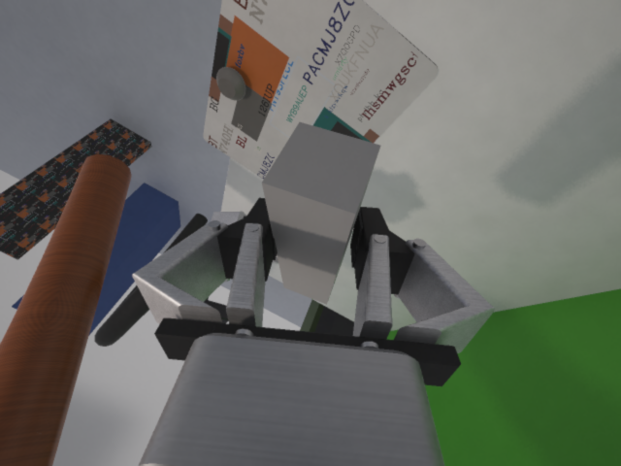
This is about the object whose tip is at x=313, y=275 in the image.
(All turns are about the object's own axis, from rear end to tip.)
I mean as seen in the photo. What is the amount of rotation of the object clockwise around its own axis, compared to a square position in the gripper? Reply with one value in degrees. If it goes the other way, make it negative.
16

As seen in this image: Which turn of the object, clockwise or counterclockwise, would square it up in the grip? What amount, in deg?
counterclockwise, 16°
